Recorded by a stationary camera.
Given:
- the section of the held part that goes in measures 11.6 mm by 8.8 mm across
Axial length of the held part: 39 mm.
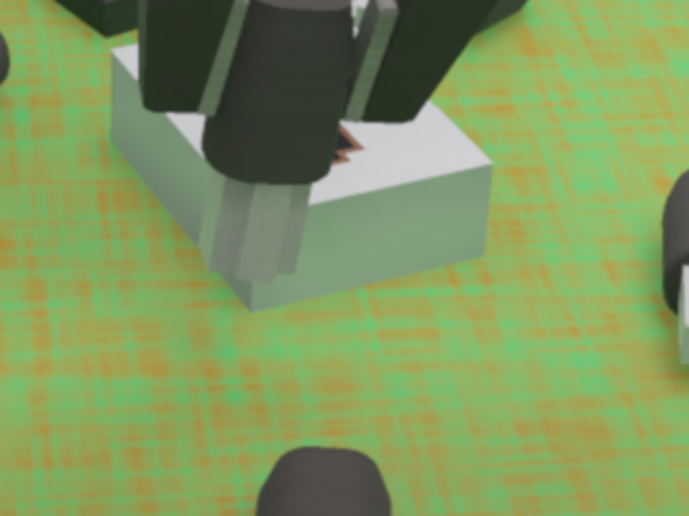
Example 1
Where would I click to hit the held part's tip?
(246, 261)
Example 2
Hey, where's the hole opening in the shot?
(306, 143)
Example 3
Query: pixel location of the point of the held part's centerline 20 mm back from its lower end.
(271, 126)
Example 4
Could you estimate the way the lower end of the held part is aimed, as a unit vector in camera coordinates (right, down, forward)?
[-0.21, 0.86, 0.46]
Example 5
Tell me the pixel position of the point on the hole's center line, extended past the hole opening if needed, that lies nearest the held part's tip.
(307, 120)
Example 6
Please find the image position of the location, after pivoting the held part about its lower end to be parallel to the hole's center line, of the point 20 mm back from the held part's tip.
(250, 129)
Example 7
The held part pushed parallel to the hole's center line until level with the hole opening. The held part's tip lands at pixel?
(245, 285)
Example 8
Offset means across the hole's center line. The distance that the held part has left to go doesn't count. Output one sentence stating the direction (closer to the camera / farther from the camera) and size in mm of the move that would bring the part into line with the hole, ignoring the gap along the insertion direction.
Move it 37.0 mm farther from the camera.
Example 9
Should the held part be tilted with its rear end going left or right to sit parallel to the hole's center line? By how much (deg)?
7 degrees left
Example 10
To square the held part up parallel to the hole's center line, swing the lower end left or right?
right
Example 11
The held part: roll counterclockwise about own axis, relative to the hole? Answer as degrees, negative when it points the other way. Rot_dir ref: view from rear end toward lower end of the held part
-13
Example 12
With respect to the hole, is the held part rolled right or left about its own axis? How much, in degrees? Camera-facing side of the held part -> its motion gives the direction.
13 degrees left
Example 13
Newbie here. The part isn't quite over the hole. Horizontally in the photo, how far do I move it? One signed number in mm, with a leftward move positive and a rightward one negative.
-7.5 mm
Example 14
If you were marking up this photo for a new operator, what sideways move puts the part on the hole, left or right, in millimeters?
Right, 7.5 mm
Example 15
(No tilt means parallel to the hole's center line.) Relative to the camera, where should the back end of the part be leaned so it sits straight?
Toward the camera
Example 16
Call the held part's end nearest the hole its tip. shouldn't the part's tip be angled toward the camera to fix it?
no
